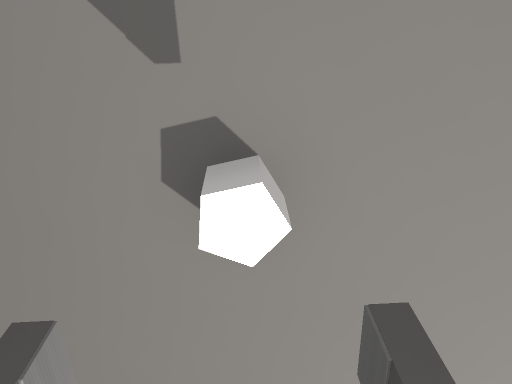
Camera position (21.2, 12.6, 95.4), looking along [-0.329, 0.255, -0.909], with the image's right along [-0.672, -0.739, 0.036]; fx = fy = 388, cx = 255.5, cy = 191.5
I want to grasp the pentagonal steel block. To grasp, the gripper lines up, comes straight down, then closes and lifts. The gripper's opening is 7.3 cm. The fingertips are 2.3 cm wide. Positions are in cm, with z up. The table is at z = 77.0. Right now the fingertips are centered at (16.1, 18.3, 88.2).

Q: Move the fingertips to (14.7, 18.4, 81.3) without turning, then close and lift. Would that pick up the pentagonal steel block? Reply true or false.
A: false

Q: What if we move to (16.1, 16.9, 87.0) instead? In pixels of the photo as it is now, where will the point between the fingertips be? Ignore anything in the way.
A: (254, 287)

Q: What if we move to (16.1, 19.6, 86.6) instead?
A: (187, 328)

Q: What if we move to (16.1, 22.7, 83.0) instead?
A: (144, 304)

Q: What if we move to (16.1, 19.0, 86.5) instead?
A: (201, 316)

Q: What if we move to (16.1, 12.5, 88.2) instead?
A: (409, 207)

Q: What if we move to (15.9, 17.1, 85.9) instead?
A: (253, 271)
